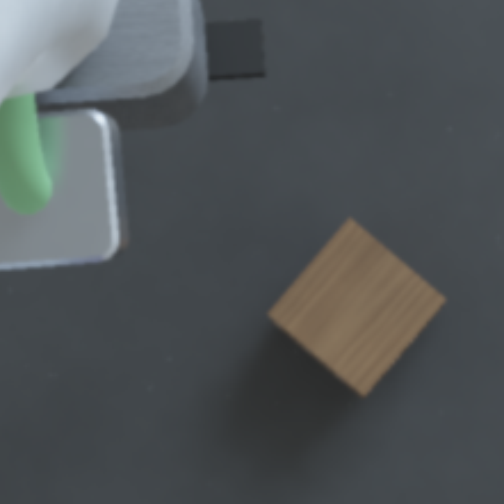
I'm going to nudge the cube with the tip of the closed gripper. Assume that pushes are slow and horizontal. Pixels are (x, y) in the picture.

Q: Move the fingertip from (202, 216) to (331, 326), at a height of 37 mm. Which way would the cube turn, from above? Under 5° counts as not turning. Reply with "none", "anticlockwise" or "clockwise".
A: anticlockwise
